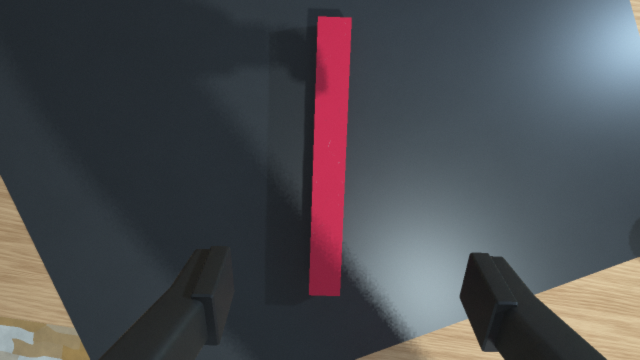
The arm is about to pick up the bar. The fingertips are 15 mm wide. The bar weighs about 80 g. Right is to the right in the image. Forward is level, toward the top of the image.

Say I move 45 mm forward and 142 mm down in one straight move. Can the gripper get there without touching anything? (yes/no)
yes

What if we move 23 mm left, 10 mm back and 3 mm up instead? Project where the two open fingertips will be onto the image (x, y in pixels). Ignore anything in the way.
(155, 305) and (389, 311)

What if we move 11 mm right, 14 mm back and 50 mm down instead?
(283, 260) and (445, 264)

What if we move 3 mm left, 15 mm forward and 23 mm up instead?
(199, 243) and (488, 251)
